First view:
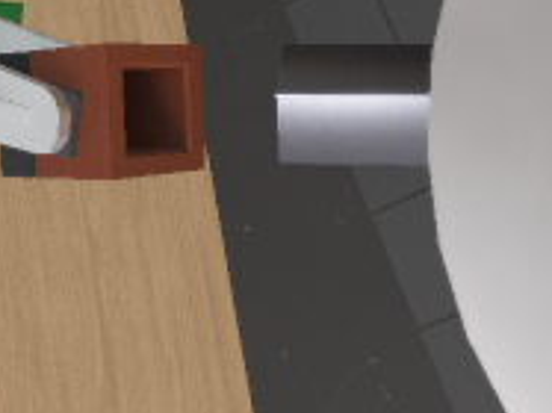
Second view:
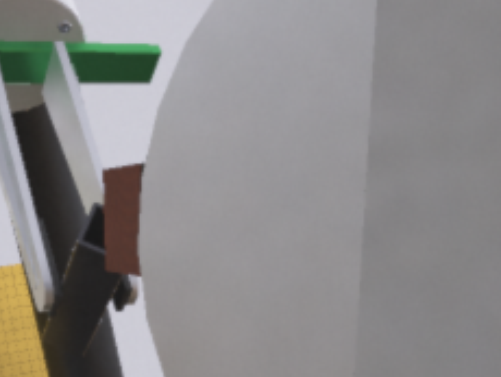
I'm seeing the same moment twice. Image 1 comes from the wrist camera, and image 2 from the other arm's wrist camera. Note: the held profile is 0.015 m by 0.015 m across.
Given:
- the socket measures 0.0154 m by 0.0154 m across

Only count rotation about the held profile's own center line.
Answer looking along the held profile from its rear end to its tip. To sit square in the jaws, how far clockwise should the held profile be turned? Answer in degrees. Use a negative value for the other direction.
33
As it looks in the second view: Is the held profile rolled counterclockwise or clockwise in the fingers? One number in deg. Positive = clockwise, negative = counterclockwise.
33
